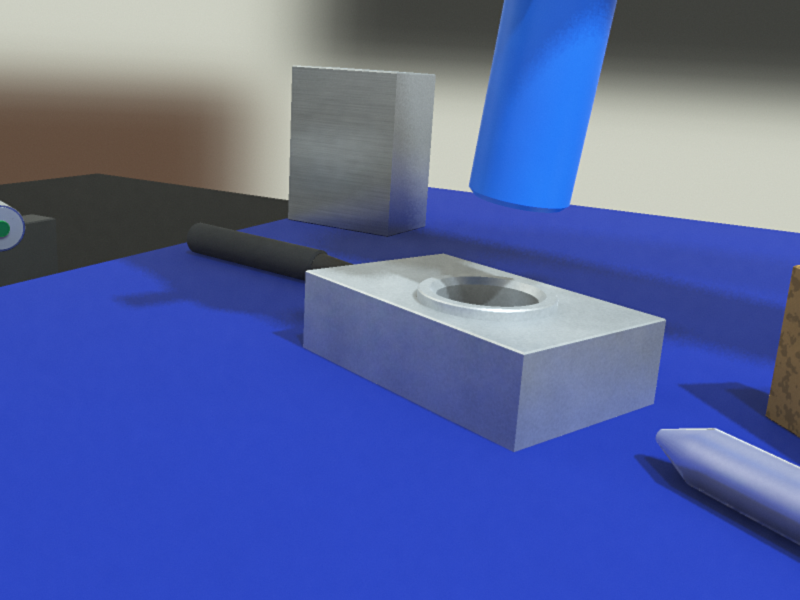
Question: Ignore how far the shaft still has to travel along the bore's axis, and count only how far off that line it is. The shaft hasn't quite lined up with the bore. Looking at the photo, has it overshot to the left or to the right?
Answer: It has overshot to the right.
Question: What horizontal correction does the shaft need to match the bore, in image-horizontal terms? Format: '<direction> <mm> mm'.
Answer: left 6.2 mm
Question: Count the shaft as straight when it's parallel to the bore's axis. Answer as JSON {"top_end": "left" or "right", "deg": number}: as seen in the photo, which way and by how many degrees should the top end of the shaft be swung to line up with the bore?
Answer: {"top_end": "left", "deg": 6.3}
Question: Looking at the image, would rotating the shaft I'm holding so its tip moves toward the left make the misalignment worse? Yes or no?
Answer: Yes
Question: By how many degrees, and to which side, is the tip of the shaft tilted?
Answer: 6.3° to the left
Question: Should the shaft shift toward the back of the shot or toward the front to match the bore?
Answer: Toward the front
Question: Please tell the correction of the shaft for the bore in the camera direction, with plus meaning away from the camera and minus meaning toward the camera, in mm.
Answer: -8.6 mm
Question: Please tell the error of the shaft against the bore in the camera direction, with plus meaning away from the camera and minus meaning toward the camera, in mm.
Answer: +8.6 mm
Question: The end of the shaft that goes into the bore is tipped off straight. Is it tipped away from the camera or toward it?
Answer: away
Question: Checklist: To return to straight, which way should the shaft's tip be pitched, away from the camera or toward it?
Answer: The tip should be pitched 2.5° toward the camera.
